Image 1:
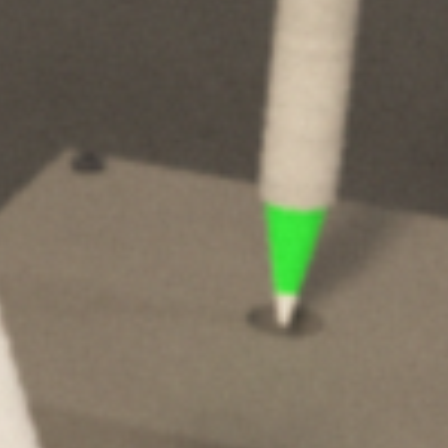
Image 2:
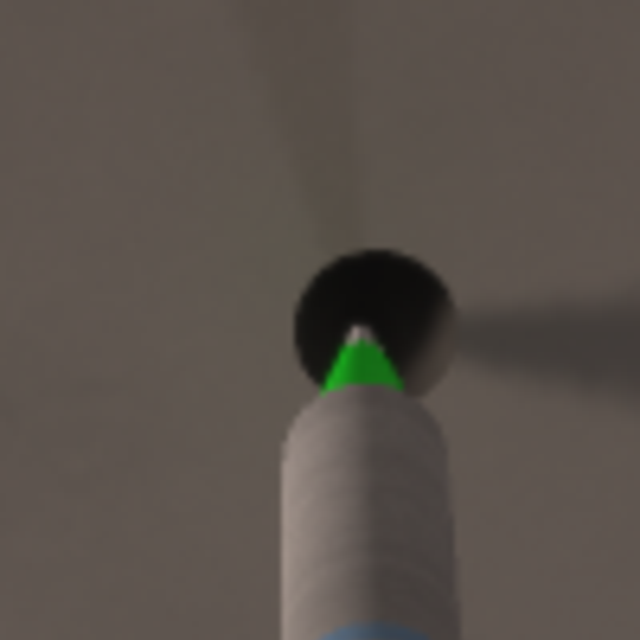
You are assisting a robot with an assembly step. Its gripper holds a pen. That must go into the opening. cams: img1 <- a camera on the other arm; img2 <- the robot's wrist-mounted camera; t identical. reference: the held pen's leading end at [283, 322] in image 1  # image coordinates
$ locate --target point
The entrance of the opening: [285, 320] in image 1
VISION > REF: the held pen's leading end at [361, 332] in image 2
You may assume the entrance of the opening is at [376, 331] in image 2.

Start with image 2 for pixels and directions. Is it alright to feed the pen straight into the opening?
Not yet. Move the pen 0.9 mm to the right. Then slide it straight in.
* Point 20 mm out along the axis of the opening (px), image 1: [303, 177]
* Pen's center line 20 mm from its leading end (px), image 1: [299, 178]
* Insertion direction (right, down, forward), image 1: [-0.03, 0.87, 0.49]
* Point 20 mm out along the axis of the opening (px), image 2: [382, 485]
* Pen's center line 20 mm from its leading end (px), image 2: [366, 480]
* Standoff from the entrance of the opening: 0.2 mm
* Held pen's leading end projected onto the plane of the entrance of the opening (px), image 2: [361, 331]
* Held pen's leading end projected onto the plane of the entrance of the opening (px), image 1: [283, 323]

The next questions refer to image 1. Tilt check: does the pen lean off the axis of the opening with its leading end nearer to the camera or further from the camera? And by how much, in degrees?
0.2° nearer

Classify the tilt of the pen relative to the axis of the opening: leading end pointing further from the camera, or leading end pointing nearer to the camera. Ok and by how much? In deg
0.2° nearer
